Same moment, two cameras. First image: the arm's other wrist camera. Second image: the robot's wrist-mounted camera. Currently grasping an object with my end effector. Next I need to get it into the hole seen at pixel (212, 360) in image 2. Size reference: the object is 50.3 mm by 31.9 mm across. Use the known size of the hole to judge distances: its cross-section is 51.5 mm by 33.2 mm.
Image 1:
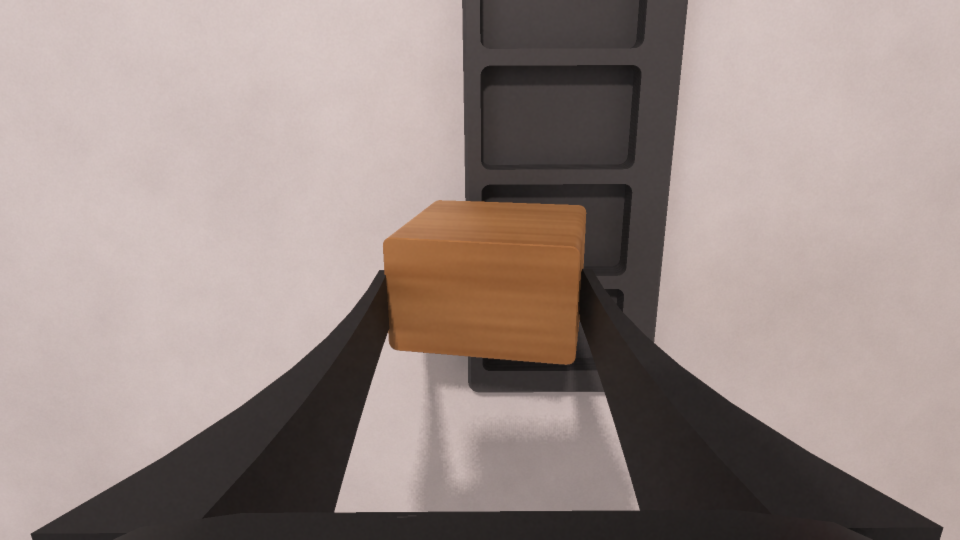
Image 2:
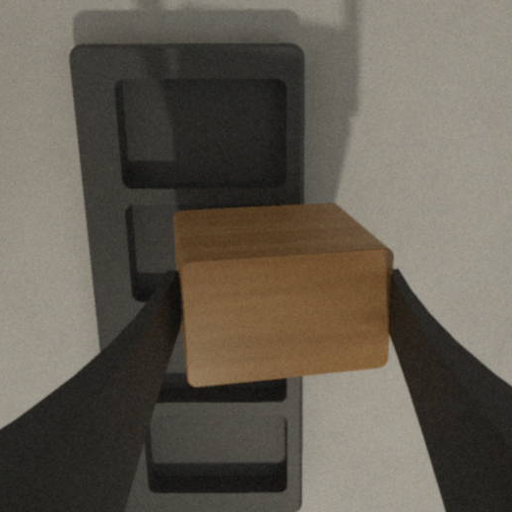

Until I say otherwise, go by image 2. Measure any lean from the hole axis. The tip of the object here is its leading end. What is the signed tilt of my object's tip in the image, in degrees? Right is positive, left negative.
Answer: -11°

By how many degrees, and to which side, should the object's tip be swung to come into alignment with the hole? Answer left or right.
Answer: 11 degrees, right

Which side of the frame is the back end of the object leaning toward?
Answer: Right

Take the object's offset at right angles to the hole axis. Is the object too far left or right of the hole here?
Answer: right

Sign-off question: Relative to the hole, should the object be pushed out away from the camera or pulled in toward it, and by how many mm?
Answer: Out away from the camera, 43.6 mm

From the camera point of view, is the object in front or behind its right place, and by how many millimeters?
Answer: In front, 43.6 mm
